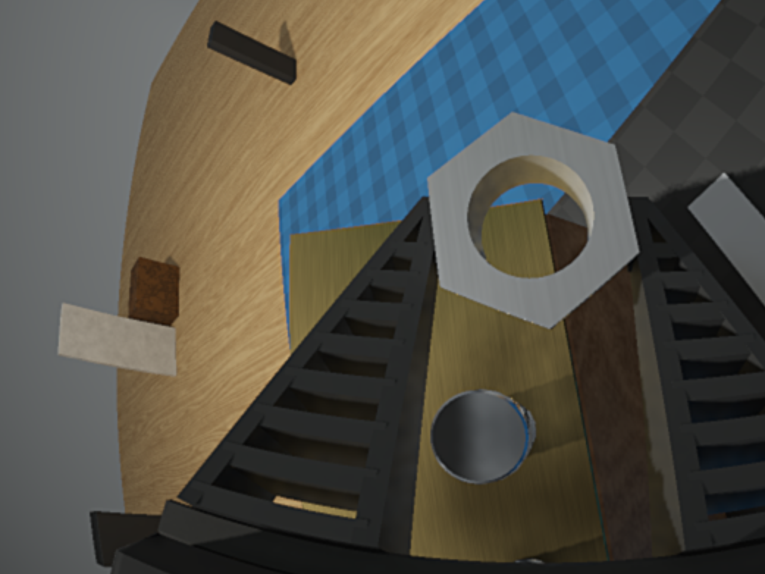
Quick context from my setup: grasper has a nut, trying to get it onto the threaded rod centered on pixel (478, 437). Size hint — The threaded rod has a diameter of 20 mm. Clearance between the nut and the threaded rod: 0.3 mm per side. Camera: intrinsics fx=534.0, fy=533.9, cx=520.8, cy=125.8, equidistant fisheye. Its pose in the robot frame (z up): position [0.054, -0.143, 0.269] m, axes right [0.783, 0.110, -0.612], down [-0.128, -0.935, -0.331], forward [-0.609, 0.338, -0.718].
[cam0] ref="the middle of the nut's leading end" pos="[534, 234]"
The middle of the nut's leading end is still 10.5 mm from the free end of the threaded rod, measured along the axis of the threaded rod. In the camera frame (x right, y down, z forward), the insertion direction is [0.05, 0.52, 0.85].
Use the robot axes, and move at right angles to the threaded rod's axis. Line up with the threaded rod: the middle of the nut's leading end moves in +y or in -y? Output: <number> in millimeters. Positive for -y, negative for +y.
39.1
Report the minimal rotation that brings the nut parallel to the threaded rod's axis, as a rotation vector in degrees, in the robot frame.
[-8, 0, 5]
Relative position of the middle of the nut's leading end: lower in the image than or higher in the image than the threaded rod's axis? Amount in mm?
38.7 mm higher
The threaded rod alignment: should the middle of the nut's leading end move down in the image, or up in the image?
Down
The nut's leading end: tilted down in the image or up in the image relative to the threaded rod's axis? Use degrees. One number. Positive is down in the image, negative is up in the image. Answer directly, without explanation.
-9
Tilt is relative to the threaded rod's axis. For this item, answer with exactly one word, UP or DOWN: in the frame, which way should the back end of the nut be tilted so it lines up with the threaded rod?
UP
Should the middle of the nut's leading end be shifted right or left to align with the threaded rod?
Left
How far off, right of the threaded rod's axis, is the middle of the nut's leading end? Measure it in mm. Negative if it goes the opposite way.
11.3
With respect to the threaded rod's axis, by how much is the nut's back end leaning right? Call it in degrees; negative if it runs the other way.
-1
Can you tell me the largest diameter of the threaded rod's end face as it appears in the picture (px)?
93
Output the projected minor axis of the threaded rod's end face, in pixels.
88
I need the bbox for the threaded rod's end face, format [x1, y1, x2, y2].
[432, 392, 525, 481]
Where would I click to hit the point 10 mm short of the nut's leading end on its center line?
[532, 224]
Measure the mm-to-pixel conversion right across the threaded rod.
5.2
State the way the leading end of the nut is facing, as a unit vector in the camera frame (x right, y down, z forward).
[0.07, 0.38, 0.92]
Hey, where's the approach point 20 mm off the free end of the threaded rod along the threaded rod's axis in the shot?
[462, 441]
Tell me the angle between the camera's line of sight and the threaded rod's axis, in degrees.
7
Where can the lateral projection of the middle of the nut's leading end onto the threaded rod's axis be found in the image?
[470, 439]
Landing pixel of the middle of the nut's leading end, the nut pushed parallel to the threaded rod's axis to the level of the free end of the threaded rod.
[535, 251]
